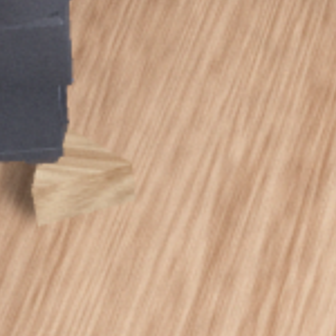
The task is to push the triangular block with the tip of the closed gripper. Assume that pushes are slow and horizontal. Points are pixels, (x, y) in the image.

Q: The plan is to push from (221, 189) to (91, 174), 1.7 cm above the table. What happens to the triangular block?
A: It slides along with almost no turn.
